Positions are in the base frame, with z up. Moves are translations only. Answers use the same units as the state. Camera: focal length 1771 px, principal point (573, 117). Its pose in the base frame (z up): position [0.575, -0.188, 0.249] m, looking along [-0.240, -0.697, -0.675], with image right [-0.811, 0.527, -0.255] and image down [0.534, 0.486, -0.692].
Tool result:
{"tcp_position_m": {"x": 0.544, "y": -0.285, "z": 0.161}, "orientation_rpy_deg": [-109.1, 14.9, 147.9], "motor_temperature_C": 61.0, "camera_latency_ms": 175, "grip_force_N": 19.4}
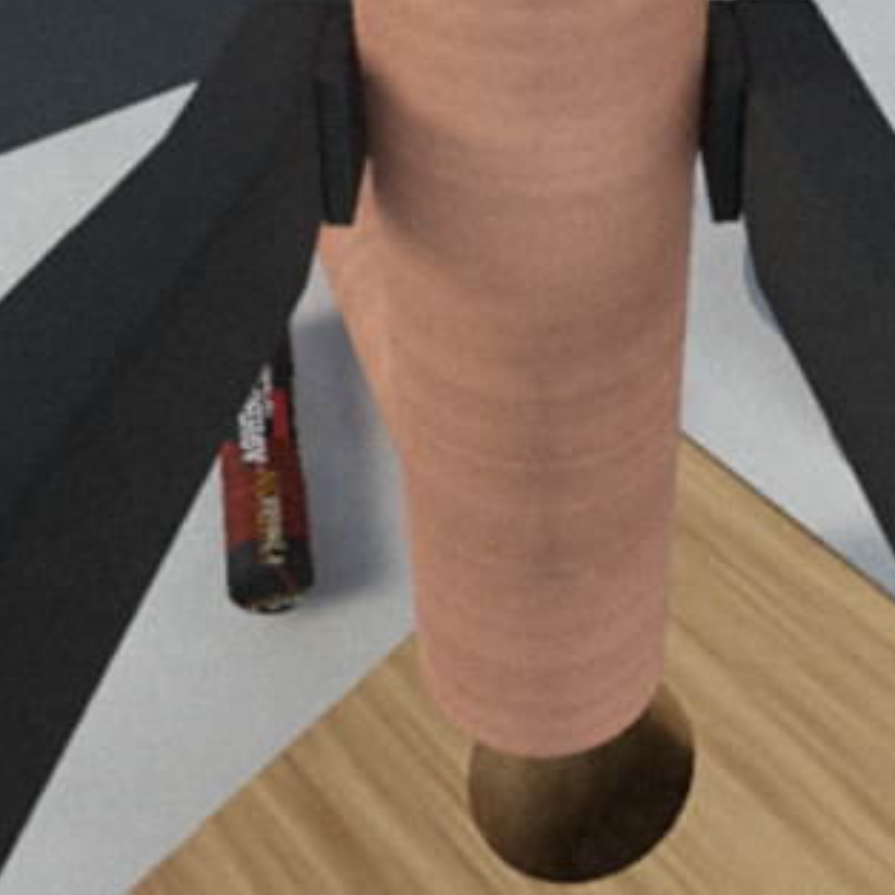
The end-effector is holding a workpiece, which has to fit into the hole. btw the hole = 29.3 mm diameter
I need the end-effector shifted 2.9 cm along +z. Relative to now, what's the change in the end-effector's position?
{"x": 0.000, "y": 0.000, "z": 0.029}
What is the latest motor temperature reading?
61.0 C
